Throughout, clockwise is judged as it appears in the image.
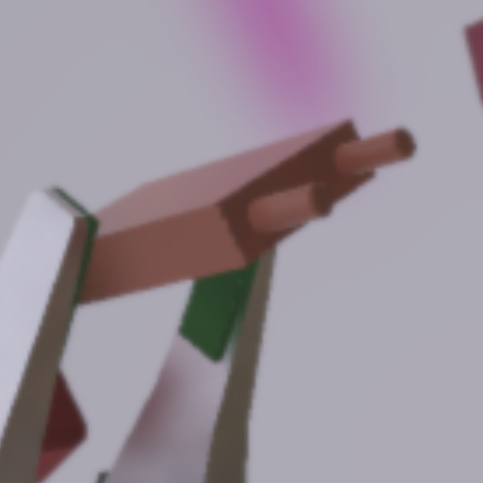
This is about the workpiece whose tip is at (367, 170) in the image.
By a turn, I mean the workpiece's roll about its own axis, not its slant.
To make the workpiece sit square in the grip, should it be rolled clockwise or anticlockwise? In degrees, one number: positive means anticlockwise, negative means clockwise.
-23
